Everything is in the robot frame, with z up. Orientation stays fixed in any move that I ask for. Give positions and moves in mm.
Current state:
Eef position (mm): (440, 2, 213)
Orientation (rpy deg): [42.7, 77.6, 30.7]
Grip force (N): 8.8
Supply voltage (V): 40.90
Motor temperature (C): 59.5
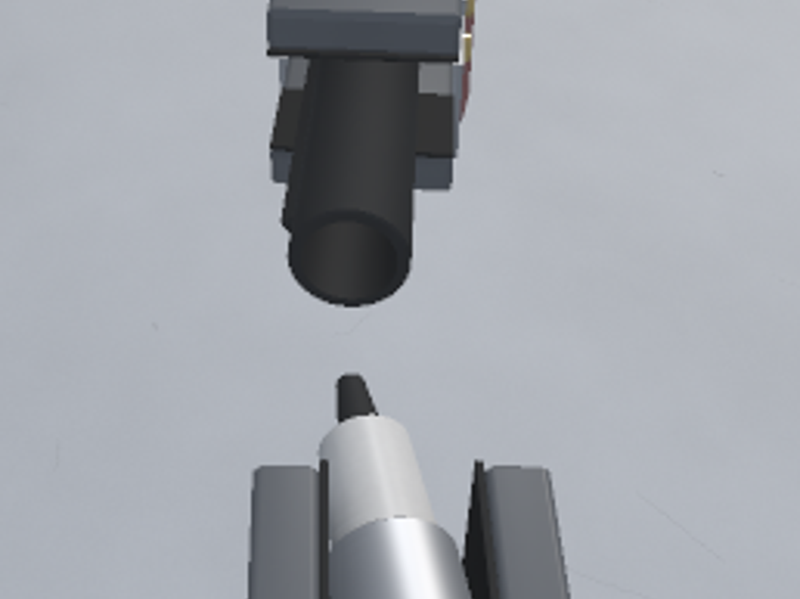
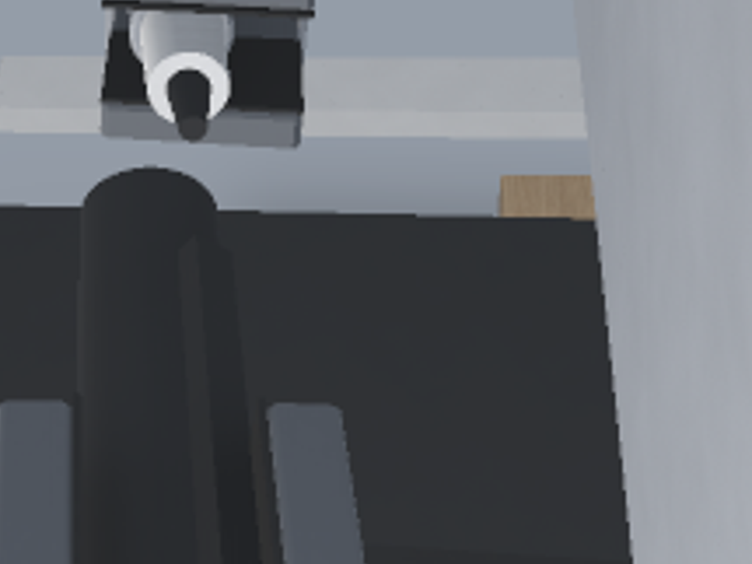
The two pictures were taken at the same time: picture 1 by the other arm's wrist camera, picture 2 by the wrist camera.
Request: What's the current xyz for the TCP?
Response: (440, 2, 213)
